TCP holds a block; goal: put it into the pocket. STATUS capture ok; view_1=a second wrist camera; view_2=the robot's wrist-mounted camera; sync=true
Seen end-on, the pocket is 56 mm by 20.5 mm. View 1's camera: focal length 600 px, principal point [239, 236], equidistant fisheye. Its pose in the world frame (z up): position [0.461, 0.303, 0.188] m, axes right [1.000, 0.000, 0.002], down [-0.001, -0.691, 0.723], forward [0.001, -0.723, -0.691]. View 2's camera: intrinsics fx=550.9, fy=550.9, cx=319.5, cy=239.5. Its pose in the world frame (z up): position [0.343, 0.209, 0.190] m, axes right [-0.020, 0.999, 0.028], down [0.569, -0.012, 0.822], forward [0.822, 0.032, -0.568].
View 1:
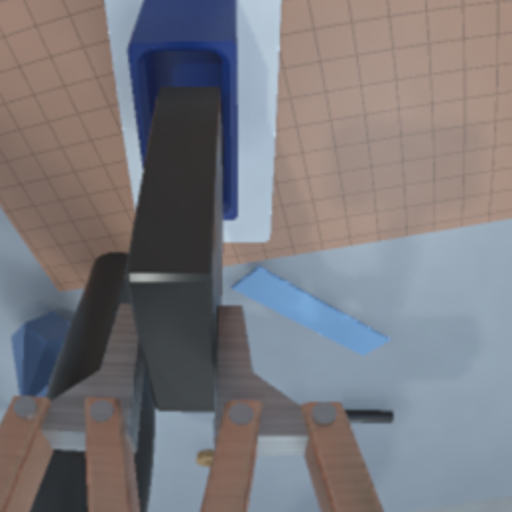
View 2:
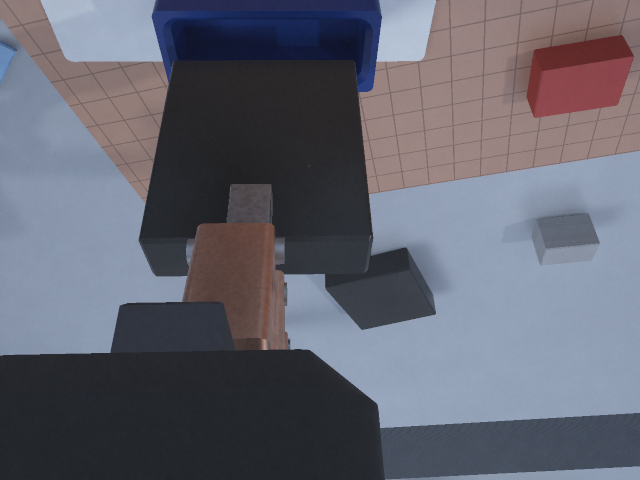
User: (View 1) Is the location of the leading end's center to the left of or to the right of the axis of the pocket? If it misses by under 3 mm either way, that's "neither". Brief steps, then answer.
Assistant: Leading end at [193, 163], pocket at [187, 141]
Gap along the axis ≈ 9.0 mm
Pushed straight in, it lands at [195, 144]
Its miss has a component of 8.1 px right
Scale that way ≈ 3.51 px/mm
Offset = 8.1 / 3.51 = 2.3 mm
Answer: neither

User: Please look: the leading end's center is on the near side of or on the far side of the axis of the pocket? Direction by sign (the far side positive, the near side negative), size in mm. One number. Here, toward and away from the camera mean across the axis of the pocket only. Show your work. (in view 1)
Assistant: View 1: leading end at [193, 163], pocket at [187, 141]
View 2: leading end at [265, 80], pocket at [270, 54]
Let g be the gap along the axis, d the offset away from view 1's camera, and s the offset to the right in view 1
s ≈ 2.3 mm
In view 1 it looks 6.0 mm out along the axis: 0.61 g + 0.79 d - 0.01 s = 6.0
In view 2 it looks -0.9 mm across the axis (right is positive): -1.0 d - 0.04 s = -0.9
Solving: g = 8.8 mm, d = 0.8 mm
Answer: 0.8

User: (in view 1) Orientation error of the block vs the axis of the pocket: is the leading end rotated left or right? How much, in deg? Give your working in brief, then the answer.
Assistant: Leading end at [193, 163]
50 mm back along its center line: [181, 311]
If it were straight, that would be at [182, 311]
The difference has a component of 0.4 px left
At about 4.62 px/mm, that's 0.4 / 4.62 = 0.1 mm
Its rear end leans asin(0.1 / 50) = 0° that way
Answer: 0°
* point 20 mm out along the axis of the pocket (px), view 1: [183, 187]
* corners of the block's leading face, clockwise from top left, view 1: [162, 88], [216, 87], [220, 226], [175, 226]
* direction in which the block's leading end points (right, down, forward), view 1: [0.00, -0.72, 0.69]
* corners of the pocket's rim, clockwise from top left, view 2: [167, 23], [367, 23], [361, 82], [181, 82]
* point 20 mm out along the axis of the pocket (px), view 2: [268, 100]
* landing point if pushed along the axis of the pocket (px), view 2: [266, 60]

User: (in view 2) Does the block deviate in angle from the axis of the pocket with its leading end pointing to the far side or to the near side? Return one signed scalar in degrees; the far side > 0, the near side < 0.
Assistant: 0
